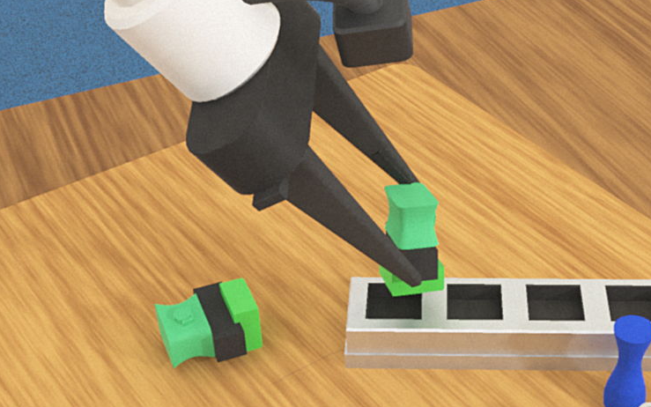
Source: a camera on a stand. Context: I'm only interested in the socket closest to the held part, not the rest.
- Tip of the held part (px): (411, 283)
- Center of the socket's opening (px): (394, 300)
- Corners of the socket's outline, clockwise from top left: (369, 283), (421, 284), (420, 318), (366, 318)
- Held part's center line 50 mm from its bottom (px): (410, 198)
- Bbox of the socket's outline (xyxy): [366, 283, 421, 318]

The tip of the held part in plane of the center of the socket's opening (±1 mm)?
No
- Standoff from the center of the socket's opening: 13 mm
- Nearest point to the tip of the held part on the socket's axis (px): (393, 282)
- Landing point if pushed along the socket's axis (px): (411, 301)
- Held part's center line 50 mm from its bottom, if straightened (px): (410, 210)

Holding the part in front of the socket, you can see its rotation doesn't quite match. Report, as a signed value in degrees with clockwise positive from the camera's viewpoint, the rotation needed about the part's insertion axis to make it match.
+16 degrees

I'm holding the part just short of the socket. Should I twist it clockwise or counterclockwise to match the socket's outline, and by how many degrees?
Clockwise, 16 degrees.

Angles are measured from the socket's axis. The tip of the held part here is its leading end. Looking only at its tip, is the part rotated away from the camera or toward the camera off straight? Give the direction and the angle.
Toward the camera, 15°

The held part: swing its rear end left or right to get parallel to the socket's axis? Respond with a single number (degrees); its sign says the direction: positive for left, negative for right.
0

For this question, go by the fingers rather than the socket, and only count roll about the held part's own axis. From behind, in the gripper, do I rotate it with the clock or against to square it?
with

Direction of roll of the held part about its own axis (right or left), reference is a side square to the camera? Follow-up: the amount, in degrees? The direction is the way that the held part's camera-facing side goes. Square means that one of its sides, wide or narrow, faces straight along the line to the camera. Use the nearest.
Right, 15 deg
